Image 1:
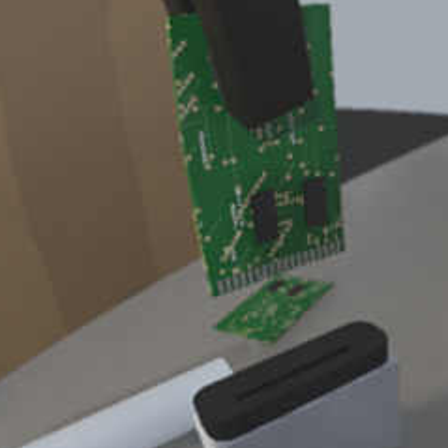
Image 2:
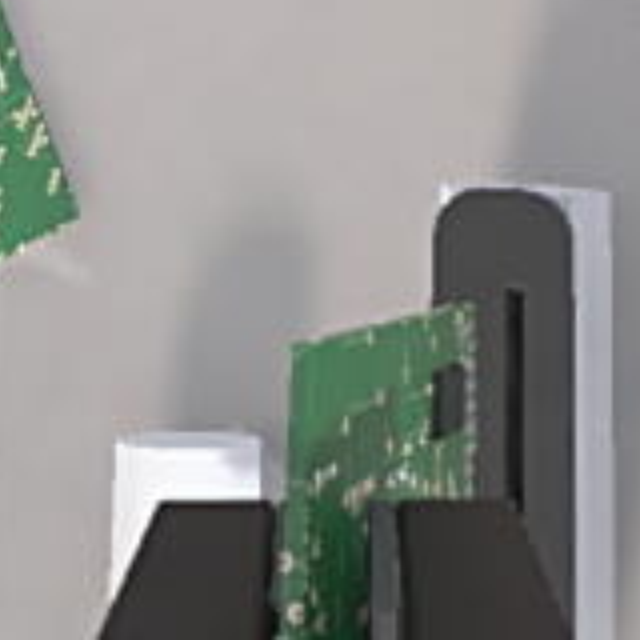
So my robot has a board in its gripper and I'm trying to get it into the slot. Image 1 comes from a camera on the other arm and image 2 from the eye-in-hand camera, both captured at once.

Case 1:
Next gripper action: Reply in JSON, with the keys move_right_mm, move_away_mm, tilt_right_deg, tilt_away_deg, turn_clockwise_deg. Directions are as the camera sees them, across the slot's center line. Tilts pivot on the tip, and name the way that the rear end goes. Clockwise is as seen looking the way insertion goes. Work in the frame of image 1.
{"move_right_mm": 0.1, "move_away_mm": 0.0, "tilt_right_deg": 0, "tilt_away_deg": 0, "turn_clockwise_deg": 0}
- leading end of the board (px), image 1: [281, 272]
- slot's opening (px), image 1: [297, 370]
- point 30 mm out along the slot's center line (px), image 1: [282, 279]
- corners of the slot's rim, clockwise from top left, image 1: [235, 395], [350, 343], [354, 346], [239, 400]
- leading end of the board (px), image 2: [465, 499]
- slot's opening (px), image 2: [514, 458]
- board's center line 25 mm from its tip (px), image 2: [414, 542]
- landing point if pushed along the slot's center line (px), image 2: [513, 458]
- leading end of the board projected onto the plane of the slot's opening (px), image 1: [296, 370]
